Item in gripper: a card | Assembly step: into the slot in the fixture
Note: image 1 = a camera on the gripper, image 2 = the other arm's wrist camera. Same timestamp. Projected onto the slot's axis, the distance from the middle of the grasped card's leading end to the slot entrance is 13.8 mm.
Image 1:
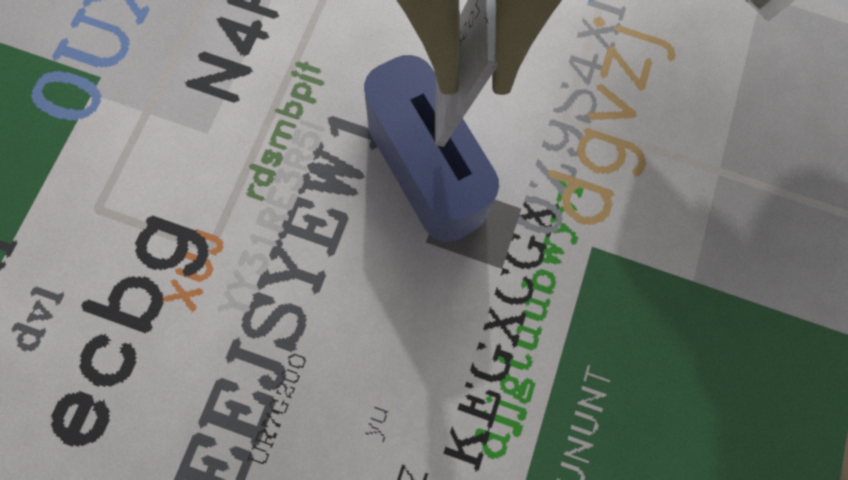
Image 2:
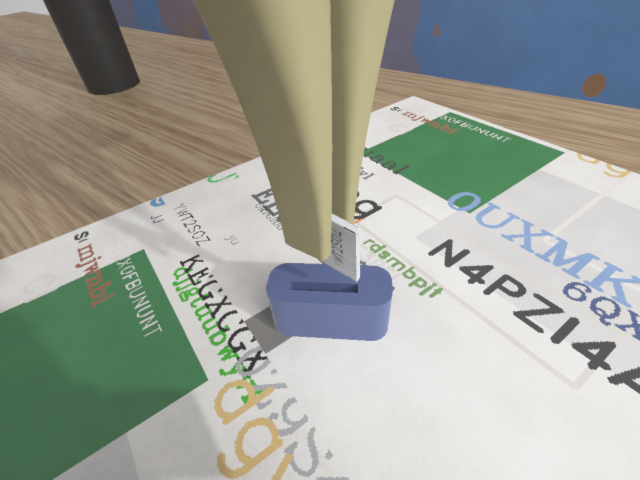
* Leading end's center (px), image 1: [439, 103]
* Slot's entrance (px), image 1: [440, 136]
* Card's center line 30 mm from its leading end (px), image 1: [488, 19]
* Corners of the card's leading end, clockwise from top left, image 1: [435, 61], [443, 63], [443, 146], [435, 145]
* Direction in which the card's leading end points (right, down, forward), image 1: [-0.30, 0.35, 0.89]
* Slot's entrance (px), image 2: [323, 287]
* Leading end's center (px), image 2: [329, 262]
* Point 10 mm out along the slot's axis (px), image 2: [322, 269]
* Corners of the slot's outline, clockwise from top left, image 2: [291, 281], [358, 284], [358, 292], [289, 289]
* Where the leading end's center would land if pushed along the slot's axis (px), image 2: [331, 287]
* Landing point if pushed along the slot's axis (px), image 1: [435, 127]

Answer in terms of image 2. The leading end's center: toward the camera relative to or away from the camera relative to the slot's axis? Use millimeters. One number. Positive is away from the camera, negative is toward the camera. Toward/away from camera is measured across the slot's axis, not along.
-0.5

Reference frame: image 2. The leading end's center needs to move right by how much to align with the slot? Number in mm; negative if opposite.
-2.8

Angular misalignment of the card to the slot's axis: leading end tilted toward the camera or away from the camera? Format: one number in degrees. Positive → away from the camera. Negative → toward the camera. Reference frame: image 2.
16

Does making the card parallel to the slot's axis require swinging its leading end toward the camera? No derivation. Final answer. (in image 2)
Yes

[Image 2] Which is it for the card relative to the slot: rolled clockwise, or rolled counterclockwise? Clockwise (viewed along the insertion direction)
Clockwise
